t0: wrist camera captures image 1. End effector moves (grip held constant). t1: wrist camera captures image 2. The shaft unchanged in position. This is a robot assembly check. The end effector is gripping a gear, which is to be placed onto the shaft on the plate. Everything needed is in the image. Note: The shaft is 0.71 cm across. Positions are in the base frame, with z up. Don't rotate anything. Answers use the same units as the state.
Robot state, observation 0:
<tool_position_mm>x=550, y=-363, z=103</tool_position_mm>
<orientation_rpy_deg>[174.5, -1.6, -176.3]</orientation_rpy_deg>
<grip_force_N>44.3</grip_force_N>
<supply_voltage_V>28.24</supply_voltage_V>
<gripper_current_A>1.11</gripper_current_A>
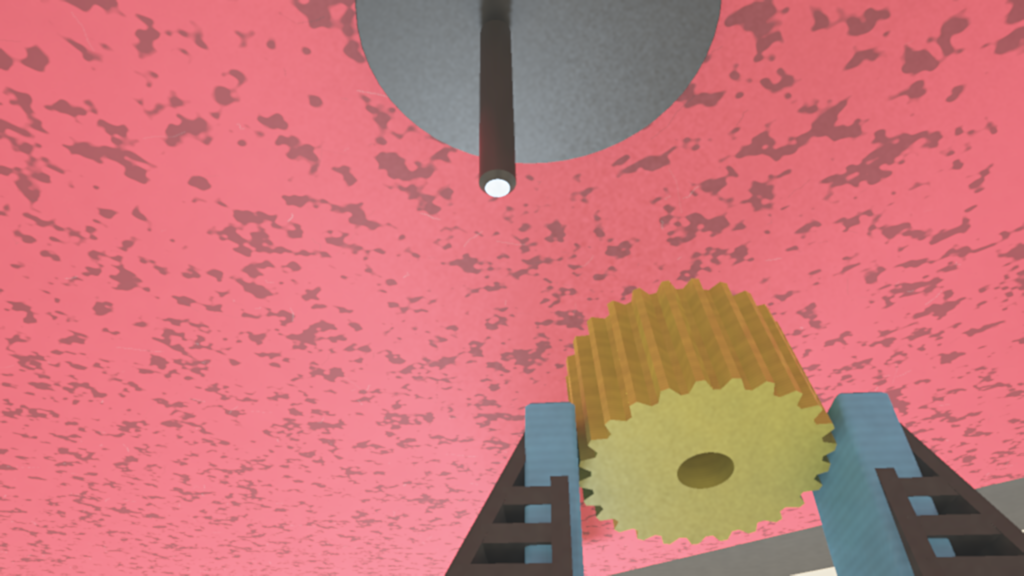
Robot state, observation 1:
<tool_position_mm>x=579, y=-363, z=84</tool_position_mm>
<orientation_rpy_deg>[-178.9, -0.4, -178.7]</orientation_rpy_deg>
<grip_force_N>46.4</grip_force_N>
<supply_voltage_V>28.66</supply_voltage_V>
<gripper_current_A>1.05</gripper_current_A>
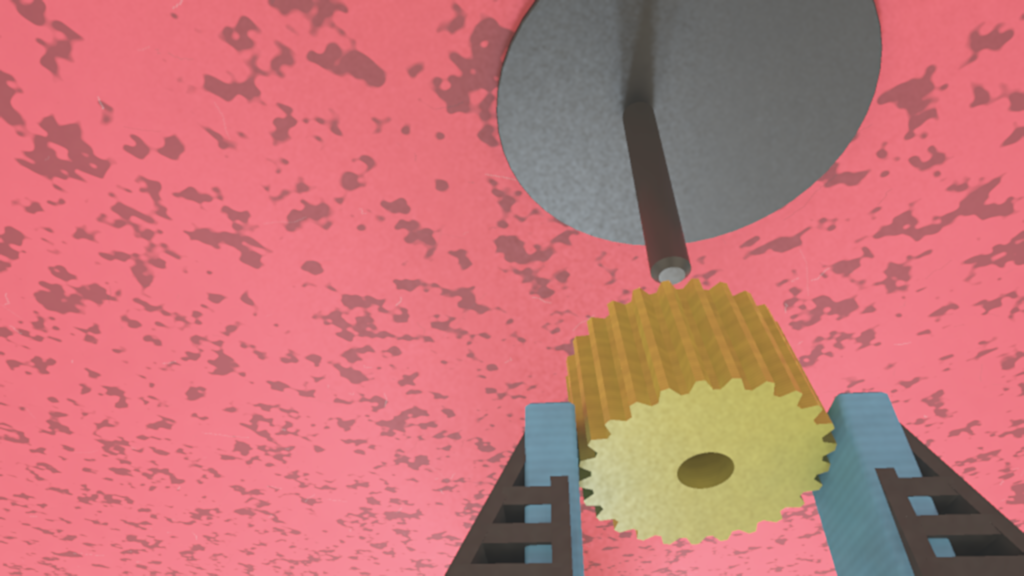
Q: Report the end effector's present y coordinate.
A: -363 mm

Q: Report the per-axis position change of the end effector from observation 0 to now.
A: x=29, y=0, z=-19
